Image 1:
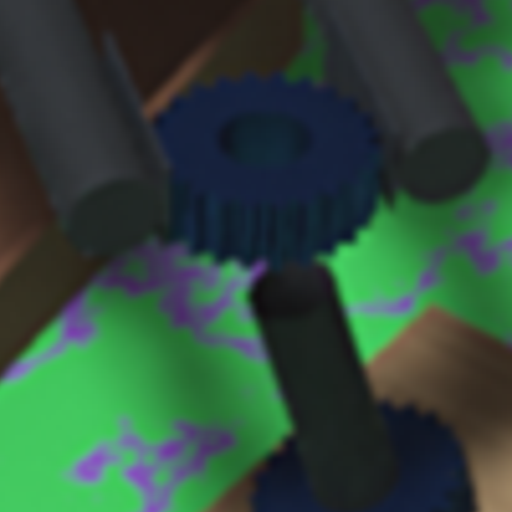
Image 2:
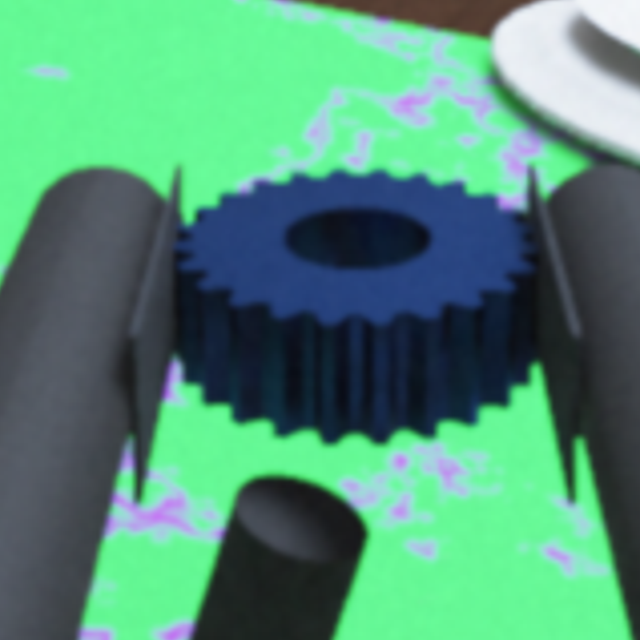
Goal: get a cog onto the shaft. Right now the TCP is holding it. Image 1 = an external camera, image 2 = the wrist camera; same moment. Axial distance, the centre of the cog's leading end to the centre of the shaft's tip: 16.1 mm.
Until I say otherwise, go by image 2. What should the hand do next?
Swing the cog's rear end 17 degrees right and 4 degrees away from the camera, pivoting on its leading end. Then slide it straight on.
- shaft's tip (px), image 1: (291, 287)
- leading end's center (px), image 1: (261, 201)
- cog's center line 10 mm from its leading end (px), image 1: (264, 139)
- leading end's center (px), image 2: (357, 348)
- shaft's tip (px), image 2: (302, 516)
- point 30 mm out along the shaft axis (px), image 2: (407, 197)
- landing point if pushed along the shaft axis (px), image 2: (302, 516)
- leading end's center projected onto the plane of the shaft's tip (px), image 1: (291, 287)
